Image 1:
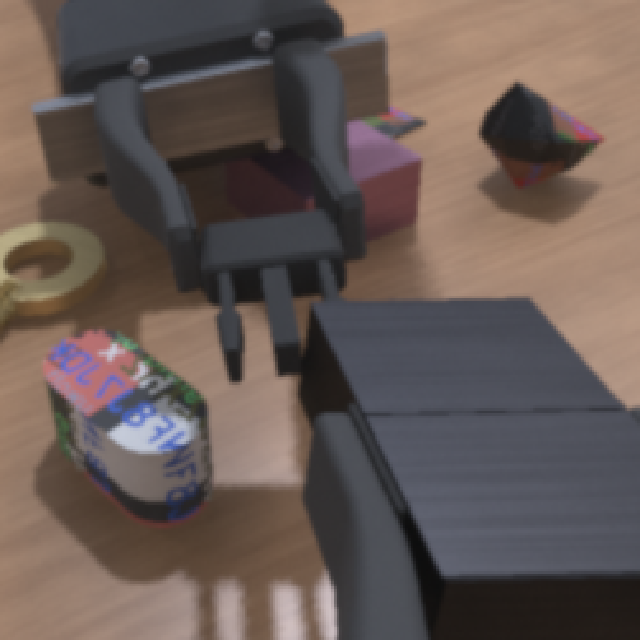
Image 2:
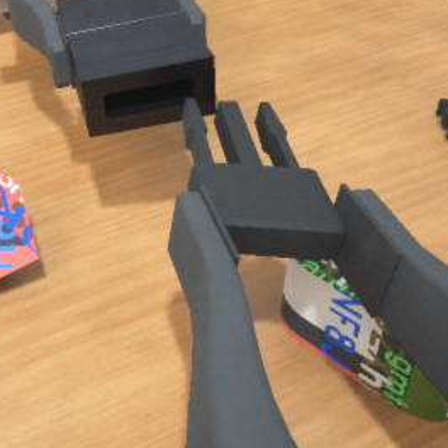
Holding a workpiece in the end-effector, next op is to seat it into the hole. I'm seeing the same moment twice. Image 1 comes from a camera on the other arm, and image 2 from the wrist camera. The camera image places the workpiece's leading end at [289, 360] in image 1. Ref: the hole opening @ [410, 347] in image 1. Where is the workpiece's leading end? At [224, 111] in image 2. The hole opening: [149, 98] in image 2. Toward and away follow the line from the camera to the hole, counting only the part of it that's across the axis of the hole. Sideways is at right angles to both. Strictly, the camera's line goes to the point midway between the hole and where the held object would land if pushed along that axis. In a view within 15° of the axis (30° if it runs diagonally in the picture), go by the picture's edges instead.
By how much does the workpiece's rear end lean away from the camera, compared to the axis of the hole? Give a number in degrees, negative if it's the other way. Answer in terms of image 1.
4
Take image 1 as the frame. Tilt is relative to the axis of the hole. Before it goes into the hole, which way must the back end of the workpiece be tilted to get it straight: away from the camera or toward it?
The back end must be tilted 4° toward the camera.
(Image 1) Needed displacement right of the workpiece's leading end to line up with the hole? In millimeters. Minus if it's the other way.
19
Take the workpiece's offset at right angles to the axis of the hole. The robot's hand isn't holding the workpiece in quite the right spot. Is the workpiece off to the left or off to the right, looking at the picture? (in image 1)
It's off to the left.
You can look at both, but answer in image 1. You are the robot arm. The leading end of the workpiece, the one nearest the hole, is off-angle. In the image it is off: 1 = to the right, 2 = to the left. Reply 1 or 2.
2
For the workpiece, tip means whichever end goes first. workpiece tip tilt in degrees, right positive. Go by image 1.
-6
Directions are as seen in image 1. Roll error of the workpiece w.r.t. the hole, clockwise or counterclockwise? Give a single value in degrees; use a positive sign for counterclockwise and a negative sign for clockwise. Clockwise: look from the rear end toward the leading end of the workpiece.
-12
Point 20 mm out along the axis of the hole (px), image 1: [371, 284]
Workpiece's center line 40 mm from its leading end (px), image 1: [268, 250]
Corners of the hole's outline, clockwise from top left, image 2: [102, 94], [195, 77], [196, 102], [106, 119]
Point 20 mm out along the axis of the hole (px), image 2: [170, 142]
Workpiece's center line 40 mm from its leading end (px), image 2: [265, 220]
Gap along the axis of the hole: 4 mm
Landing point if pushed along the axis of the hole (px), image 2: [219, 102]
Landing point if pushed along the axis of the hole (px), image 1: [295, 376]
